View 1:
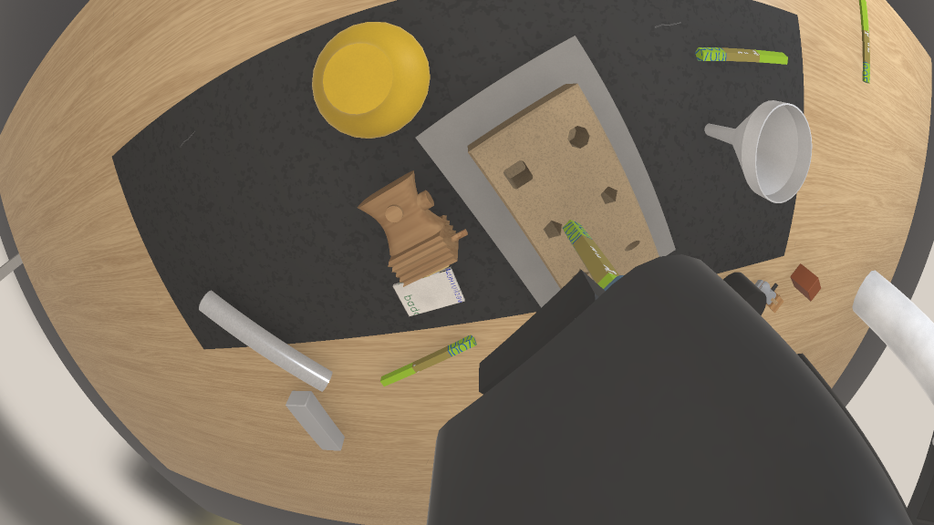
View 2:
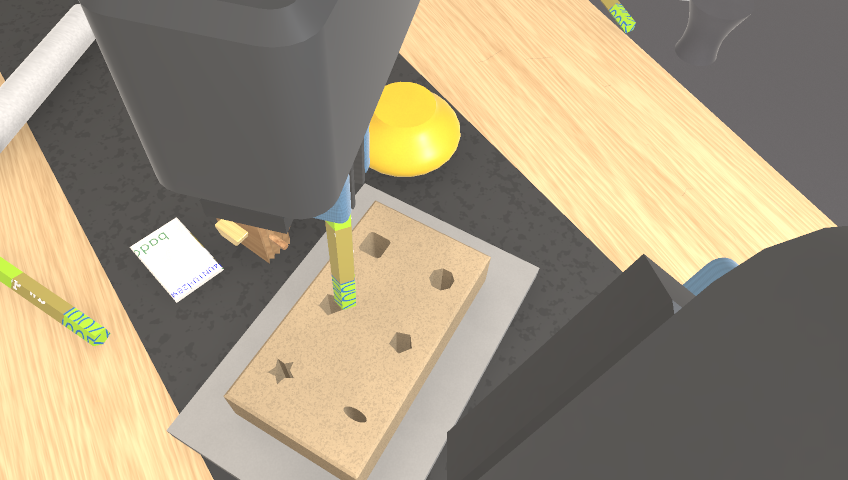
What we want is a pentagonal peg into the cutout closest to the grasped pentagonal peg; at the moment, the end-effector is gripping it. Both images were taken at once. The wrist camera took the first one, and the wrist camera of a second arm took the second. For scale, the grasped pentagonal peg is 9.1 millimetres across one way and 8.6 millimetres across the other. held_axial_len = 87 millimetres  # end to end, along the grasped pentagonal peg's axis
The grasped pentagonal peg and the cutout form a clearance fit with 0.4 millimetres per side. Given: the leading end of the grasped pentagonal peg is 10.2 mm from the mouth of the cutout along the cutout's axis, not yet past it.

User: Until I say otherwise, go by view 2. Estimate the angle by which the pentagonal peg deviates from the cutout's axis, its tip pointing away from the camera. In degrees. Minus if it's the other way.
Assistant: -2
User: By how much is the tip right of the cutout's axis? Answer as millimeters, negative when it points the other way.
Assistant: 6.4
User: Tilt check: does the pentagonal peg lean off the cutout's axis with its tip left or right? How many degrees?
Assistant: 2 degrees left
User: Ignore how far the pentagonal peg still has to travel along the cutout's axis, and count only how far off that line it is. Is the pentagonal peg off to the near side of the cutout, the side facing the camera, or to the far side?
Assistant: near
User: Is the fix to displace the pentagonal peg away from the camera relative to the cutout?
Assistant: Yes
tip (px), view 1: (571, 228)
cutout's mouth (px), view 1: (553, 229)
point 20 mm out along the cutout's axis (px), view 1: (563, 247)
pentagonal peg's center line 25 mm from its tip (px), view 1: (586, 250)
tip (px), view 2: (346, 300)
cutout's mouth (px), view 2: (331, 303)
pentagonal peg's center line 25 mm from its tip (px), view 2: (343, 266)
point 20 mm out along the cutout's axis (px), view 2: (326, 280)
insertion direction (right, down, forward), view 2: [-0.03, 0.54, 0.84]
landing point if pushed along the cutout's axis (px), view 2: (348, 311)
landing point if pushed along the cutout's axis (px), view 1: (566, 220)
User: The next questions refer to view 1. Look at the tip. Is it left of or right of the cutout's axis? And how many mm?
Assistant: 6.2 mm right
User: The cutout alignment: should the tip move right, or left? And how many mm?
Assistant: 6.2 mm left
